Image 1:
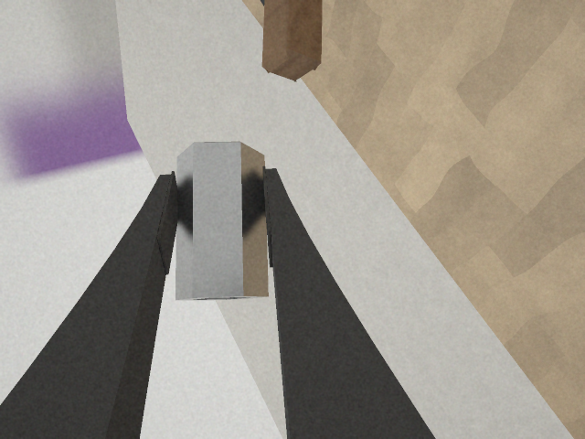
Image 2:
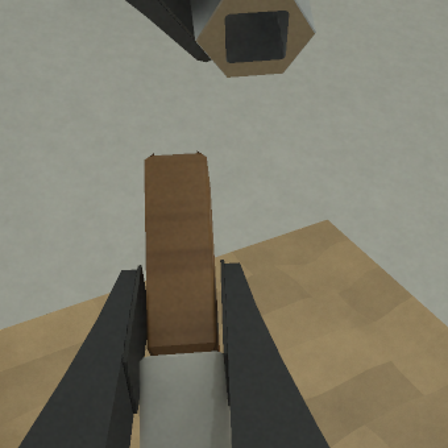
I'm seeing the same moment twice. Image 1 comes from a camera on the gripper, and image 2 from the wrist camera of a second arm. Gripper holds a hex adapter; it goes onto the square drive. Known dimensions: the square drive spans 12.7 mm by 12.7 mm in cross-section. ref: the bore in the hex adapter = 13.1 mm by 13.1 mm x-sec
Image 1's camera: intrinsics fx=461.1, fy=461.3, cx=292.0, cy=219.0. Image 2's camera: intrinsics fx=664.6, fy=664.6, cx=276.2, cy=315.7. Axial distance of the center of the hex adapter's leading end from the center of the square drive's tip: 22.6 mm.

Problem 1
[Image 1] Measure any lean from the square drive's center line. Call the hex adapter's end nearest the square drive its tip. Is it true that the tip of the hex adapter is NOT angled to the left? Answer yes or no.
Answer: no
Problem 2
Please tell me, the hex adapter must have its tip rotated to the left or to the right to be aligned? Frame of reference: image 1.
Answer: To the right.
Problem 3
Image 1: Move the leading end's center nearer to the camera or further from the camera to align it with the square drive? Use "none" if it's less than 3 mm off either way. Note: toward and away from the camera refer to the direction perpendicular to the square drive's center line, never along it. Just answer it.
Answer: nearer
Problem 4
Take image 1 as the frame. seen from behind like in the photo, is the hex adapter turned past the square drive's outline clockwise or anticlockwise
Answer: anticlockwise
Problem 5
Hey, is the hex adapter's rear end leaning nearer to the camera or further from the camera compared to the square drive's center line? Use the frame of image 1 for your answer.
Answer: nearer
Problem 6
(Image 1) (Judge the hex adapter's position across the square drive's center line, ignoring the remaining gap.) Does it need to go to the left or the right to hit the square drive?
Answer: right
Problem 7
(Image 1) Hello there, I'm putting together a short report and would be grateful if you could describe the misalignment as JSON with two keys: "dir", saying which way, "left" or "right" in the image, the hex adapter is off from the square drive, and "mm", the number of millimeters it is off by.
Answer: {"dir": "left", "mm": 19.1}
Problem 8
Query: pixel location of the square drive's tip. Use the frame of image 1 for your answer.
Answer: (291, 71)
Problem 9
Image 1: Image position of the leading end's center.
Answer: (221, 155)
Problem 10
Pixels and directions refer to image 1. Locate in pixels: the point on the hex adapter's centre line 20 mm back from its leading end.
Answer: (221, 221)
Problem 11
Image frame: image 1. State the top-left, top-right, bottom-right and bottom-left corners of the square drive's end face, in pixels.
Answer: (265, 72), (286, 57), (317, 69), (295, 83)
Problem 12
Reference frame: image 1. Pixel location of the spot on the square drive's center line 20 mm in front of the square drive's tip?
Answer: (289, 138)
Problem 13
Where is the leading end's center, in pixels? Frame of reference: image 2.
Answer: (256, 37)
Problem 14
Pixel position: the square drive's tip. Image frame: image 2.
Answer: (178, 166)
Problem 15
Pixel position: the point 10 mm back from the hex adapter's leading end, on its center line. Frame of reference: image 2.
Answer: (250, 3)
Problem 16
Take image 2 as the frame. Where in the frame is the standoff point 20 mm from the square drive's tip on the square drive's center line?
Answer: (175, 90)
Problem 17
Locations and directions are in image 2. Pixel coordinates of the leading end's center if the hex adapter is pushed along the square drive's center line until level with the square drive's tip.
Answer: (265, 127)
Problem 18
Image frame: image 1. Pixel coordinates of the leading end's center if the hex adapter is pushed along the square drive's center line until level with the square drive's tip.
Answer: (225, 83)
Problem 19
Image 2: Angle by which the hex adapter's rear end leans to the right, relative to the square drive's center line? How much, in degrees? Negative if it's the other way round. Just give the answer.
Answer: -3.3
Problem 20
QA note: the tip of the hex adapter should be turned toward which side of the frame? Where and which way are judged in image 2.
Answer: Left
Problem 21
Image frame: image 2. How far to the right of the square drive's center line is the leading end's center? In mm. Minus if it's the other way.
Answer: +18.2
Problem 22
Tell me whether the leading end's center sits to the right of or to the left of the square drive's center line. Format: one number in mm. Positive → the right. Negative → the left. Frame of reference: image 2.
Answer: +18.2
